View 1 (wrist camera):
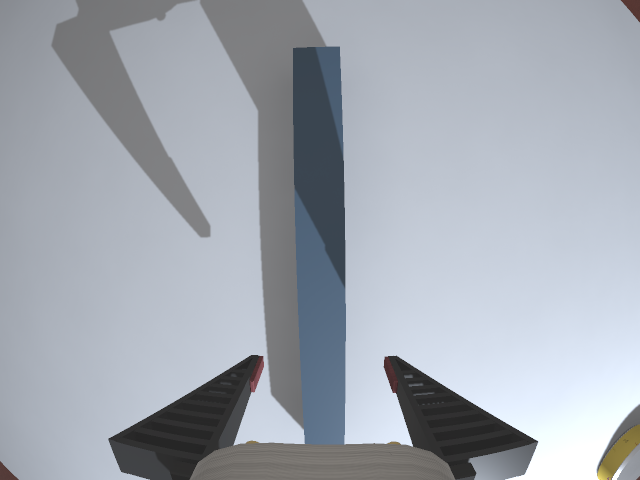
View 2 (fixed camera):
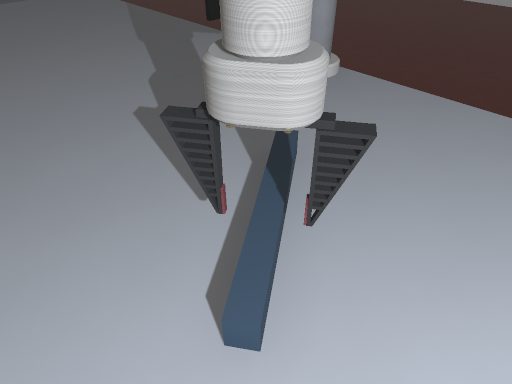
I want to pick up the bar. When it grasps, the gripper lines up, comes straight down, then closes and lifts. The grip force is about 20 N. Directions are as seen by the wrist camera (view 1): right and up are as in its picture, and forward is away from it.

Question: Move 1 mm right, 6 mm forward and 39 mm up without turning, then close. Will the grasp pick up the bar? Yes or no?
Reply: No
